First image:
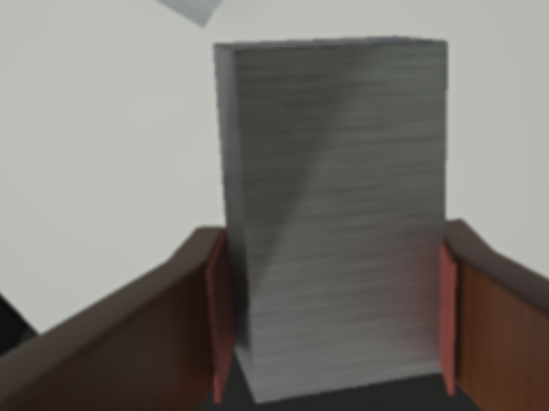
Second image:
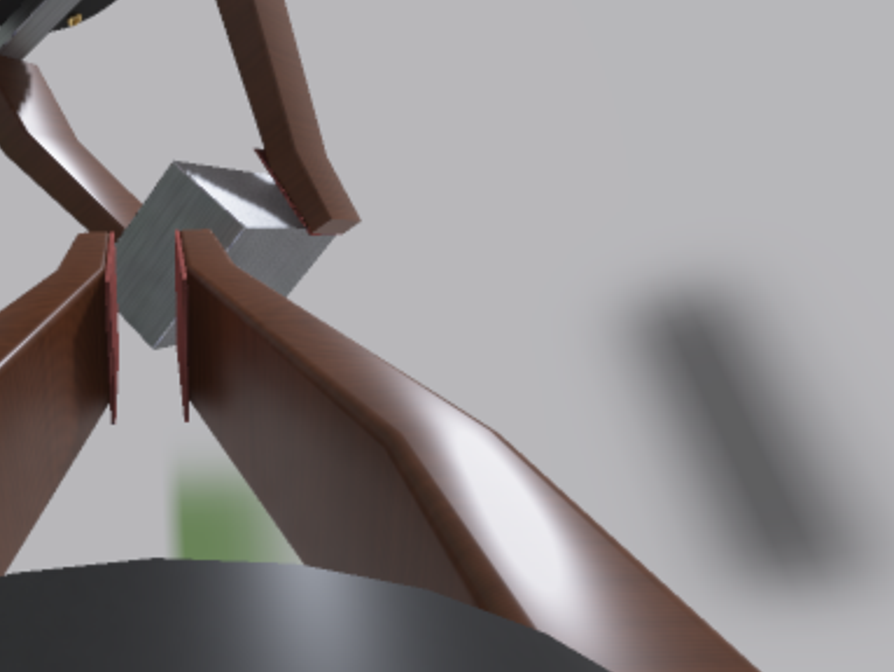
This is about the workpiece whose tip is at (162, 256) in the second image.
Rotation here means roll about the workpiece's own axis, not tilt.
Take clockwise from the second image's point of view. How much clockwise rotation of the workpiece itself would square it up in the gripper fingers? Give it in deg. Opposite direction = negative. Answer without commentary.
16
